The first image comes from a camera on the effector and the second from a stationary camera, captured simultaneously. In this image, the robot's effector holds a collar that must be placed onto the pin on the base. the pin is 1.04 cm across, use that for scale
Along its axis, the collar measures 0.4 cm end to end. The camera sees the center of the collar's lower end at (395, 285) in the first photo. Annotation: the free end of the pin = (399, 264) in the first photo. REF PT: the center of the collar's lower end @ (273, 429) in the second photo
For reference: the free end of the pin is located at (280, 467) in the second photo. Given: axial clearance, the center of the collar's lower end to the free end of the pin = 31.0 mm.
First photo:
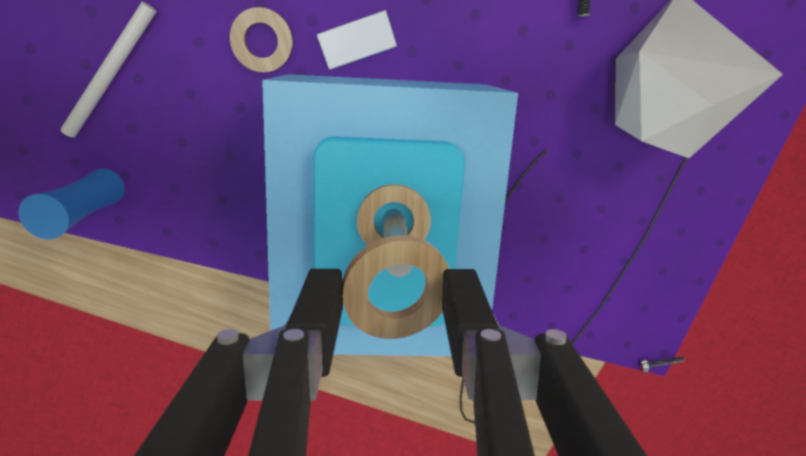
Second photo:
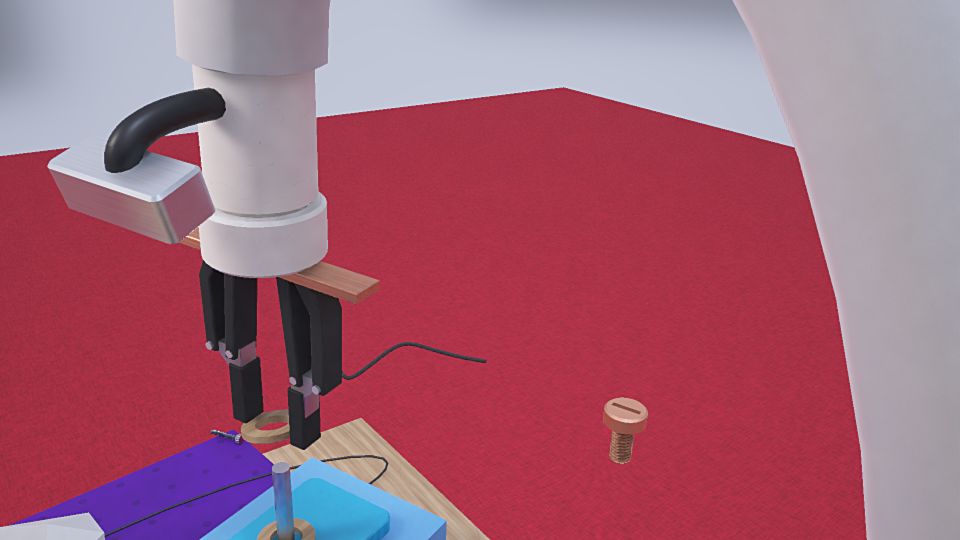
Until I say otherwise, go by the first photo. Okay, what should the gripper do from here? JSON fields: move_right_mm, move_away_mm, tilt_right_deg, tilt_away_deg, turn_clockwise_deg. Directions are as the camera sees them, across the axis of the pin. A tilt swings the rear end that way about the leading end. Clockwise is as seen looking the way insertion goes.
{"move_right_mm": 2.0, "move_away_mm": 5.9, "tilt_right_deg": -10, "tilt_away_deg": -6, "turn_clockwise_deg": 0}
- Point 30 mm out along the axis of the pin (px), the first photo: (403, 299)
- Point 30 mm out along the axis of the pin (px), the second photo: (277, 424)
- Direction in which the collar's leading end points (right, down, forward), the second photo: [0.08, 0.97, 0.25]
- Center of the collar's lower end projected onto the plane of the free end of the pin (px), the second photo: (277, 474)
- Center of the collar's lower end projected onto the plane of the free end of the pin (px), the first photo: (392, 250)
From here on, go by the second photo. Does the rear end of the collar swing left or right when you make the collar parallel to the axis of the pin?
Right
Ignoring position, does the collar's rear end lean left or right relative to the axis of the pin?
Left
